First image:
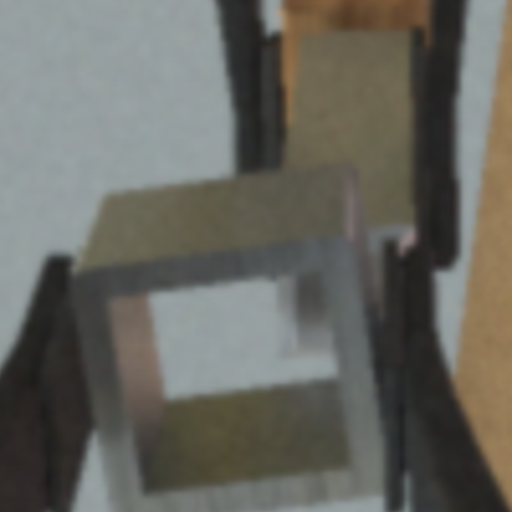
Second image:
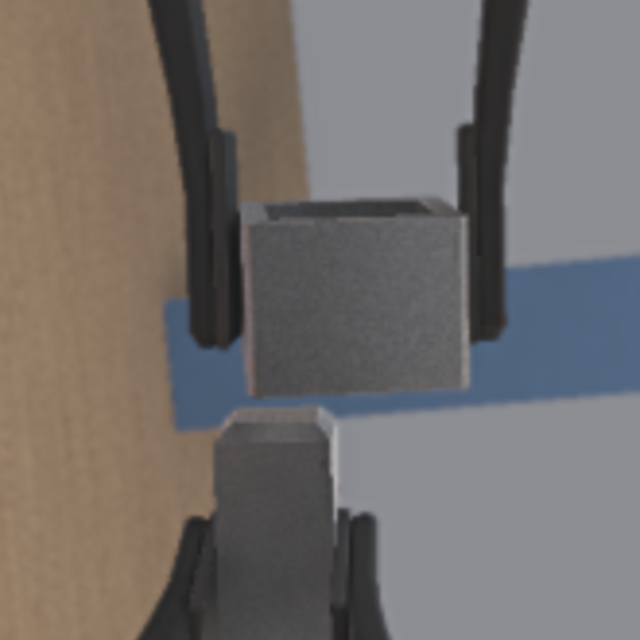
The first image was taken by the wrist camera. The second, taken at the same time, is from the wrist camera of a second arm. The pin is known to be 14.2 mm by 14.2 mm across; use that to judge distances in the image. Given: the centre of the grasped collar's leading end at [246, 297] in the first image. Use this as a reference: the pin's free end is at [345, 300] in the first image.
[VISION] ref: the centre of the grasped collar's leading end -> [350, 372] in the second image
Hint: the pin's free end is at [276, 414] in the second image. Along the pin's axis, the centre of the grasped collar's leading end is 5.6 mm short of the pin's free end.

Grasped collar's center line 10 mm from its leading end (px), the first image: [239, 339]
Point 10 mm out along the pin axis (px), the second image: [273, 334]
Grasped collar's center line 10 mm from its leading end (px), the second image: [348, 290]
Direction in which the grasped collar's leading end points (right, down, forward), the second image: [0.02, 0.99, 0.16]
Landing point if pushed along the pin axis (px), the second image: [351, 418]
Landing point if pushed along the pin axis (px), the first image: [250, 273]

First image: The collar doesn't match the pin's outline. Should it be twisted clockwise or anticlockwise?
clockwise

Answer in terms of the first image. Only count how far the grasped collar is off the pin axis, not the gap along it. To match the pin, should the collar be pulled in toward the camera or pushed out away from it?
Pushed out

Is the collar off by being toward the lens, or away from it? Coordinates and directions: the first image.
Toward the lens, 2 mm.

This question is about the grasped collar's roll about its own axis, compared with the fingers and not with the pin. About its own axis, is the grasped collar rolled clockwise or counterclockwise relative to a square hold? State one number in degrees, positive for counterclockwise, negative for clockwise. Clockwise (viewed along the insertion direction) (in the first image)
7

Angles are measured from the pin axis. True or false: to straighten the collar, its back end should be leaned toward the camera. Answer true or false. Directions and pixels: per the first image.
false

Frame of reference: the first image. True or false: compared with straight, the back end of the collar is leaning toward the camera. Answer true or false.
true

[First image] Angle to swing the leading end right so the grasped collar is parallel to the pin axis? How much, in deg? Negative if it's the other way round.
0

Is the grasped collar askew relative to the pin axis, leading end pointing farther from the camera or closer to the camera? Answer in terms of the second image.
Farther

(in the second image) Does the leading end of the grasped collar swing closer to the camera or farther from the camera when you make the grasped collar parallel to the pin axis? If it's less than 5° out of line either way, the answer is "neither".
neither

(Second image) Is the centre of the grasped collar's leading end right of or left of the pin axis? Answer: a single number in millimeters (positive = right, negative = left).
9
